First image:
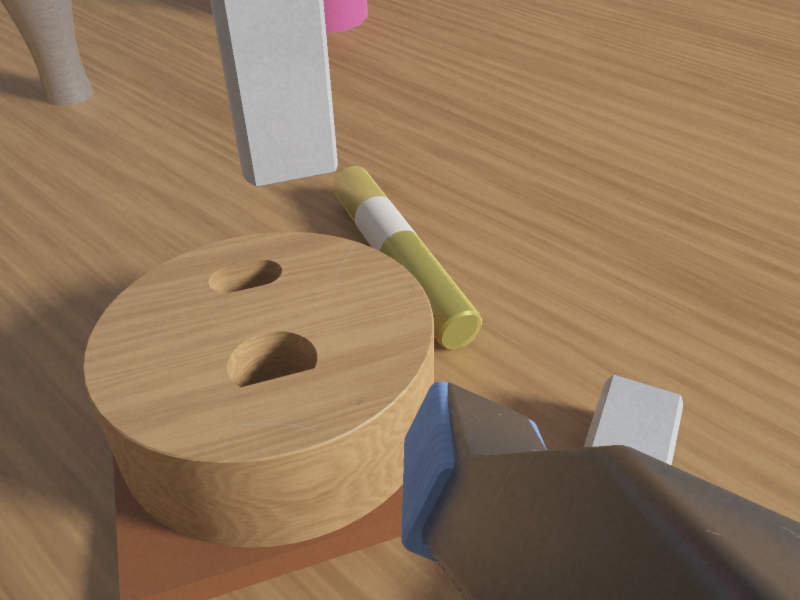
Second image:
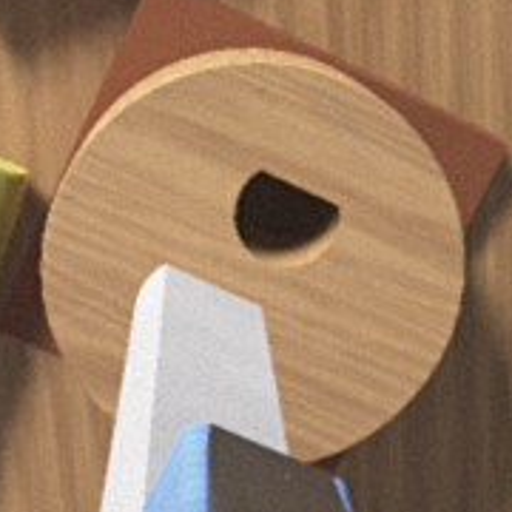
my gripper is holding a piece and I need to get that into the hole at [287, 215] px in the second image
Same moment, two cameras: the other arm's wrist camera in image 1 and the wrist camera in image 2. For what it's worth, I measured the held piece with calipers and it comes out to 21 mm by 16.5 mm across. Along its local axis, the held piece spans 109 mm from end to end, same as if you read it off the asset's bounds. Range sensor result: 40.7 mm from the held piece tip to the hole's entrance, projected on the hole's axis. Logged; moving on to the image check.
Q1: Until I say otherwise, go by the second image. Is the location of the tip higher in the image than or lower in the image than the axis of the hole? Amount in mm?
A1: 8 mm lower
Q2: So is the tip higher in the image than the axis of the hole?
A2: No
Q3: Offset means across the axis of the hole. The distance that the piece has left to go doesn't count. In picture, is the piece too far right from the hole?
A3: No
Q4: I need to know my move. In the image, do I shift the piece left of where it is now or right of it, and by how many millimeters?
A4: Right of it, 18 mm
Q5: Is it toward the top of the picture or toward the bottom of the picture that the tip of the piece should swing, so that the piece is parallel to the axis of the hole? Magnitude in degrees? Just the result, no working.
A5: 0 degrees
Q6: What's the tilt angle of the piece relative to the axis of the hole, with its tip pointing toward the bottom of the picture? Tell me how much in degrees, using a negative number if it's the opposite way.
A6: 0
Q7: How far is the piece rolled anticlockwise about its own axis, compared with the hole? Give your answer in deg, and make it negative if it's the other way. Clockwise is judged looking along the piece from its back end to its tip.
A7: 0
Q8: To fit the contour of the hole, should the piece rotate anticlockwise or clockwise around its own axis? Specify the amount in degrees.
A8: 0 degrees
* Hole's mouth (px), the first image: [272, 360]
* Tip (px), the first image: [290, 168]
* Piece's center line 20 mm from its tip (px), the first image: [278, 79]
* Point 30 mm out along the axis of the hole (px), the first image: [252, 256]
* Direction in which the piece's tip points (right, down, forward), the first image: [0.03, 0.78, 0.63]
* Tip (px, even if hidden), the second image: [198, 316]
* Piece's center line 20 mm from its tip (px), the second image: [198, 357]
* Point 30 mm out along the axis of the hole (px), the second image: [300, 253]
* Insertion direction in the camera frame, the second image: [0.02, -0.23, 0.97]
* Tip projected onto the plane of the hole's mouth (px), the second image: [197, 254]
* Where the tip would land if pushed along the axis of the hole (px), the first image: [309, 311]
